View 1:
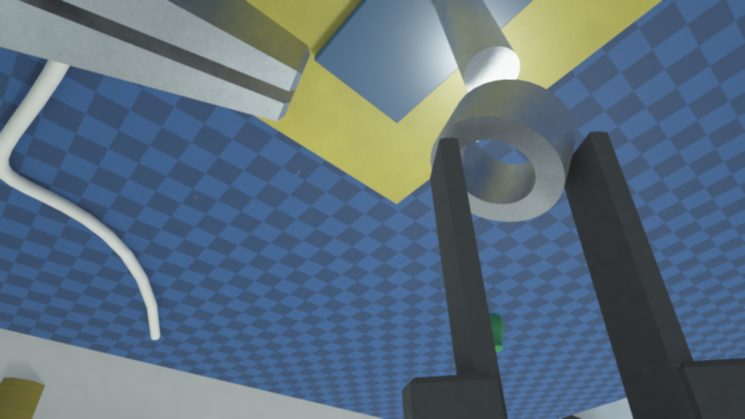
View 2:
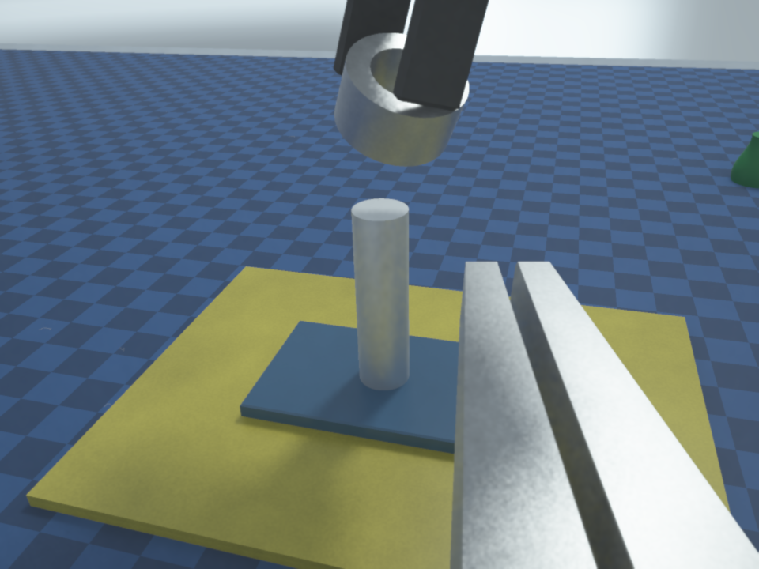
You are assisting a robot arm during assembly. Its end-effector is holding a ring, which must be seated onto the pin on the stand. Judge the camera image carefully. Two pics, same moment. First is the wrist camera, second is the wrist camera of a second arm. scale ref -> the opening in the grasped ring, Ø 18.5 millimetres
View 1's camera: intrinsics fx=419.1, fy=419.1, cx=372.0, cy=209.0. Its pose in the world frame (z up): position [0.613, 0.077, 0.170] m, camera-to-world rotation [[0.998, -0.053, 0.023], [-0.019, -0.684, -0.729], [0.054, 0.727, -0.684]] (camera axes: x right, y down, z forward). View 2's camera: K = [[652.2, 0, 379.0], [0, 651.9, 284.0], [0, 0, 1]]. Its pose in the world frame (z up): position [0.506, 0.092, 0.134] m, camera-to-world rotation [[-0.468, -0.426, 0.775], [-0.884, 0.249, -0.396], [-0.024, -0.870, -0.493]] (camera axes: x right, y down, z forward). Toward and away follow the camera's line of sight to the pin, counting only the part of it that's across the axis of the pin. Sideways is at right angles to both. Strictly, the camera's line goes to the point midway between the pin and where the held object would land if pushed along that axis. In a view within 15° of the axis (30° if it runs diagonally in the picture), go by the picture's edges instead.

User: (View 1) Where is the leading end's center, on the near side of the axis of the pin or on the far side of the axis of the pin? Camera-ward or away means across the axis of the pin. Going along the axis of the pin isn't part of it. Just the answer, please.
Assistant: Far side
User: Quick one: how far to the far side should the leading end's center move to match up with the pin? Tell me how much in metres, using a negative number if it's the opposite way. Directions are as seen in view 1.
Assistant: -0.0033
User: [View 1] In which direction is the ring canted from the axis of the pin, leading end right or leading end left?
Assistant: Right
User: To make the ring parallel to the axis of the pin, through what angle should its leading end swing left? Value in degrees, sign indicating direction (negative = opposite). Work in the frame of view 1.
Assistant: +25
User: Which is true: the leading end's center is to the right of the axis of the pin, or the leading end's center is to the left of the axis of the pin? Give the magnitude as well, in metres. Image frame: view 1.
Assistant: Left, 0.0023 m
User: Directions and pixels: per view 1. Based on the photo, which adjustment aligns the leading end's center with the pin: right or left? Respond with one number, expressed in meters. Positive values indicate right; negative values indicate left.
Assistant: +0.0023
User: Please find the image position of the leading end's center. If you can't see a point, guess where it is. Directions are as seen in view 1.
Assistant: (510, 134)
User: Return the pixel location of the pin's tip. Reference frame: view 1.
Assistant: (491, 73)
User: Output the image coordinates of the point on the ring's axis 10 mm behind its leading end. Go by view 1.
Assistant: (499, 158)
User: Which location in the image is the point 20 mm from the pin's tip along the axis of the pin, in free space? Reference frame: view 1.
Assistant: (511, 114)
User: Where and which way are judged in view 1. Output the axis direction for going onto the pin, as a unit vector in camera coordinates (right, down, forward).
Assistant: [-0.05, -0.73, 0.68]
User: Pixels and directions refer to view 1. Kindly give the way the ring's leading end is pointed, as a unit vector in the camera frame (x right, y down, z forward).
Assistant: [0.44, -0.67, 0.59]
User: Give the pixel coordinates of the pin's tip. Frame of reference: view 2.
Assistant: (380, 209)
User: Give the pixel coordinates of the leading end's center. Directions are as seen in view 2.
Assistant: (392, 124)
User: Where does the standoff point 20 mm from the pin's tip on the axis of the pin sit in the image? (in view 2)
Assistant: (378, 136)
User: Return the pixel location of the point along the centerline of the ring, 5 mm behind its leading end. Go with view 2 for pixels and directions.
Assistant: (397, 108)
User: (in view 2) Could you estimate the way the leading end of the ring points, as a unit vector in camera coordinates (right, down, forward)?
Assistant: [-0.23, 0.55, 0.80]
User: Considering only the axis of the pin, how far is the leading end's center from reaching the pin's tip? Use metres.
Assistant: 0.0227 m
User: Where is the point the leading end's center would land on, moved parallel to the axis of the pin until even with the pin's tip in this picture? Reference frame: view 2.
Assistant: (393, 206)
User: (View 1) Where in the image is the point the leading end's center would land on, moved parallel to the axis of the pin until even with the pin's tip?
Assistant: (488, 86)
